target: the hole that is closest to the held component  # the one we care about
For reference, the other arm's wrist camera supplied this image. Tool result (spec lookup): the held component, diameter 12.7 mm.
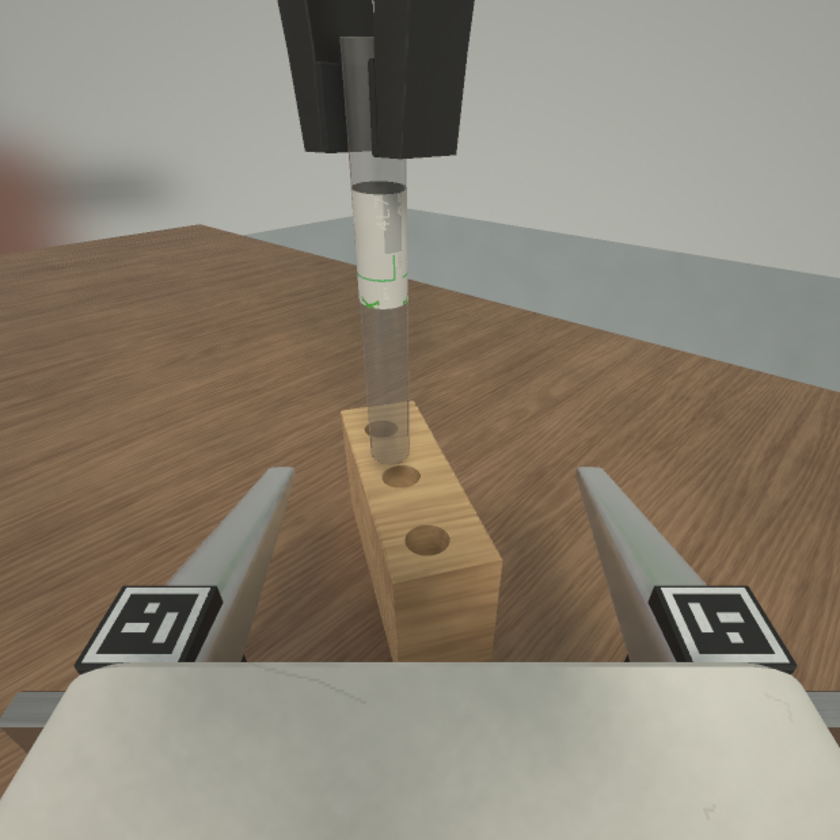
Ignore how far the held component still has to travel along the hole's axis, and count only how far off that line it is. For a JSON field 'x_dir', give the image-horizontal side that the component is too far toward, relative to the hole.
left

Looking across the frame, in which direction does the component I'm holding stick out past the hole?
To the left.

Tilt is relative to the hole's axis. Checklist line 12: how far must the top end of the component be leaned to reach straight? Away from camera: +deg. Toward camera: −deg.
5°

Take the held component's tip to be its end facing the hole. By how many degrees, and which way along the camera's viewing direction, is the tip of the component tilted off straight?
5° away from the camera

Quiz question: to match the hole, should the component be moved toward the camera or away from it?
Away from it
